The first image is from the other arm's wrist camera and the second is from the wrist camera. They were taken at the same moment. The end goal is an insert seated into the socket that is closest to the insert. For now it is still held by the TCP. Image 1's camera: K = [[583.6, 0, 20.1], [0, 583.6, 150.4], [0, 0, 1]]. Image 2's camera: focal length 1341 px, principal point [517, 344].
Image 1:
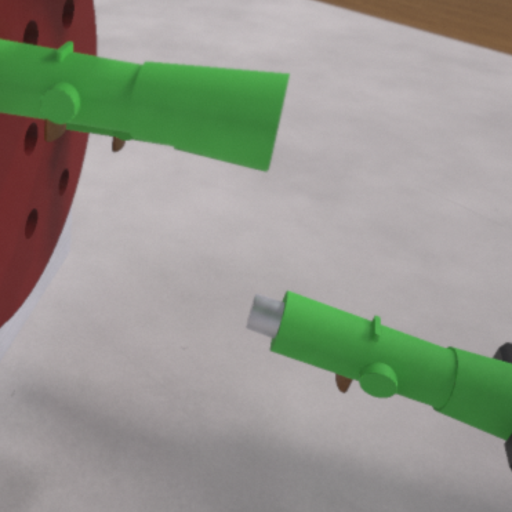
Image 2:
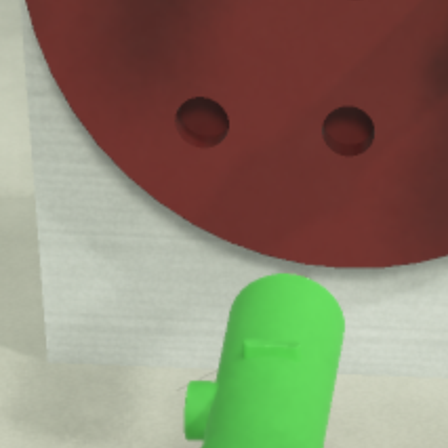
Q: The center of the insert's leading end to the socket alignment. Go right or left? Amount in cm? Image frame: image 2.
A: Right, 0.50 cm

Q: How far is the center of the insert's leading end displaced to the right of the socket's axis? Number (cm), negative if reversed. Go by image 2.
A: -0.50

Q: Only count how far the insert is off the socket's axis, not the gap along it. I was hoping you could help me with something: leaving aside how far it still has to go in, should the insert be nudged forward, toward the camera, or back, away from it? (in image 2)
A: forward

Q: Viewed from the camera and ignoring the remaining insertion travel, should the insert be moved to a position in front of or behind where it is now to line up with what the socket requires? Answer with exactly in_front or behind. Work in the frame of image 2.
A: in_front

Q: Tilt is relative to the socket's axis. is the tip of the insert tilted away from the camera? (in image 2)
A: no

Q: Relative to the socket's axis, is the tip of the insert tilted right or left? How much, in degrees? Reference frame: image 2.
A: Right, 1°
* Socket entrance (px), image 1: [31, 223]
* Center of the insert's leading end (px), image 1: [250, 310]
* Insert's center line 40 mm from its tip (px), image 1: [458, 384]
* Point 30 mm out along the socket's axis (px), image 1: [142, 253]
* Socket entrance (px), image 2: [348, 131]
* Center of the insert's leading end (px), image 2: [291, 300]
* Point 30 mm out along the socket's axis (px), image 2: [342, 198]
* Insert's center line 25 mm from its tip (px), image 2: [270, 411]
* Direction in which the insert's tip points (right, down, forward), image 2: [-0.05, -0.51, 0.86]
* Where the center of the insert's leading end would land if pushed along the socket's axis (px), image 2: [314, 150]
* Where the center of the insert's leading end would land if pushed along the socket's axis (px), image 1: [23, 245]
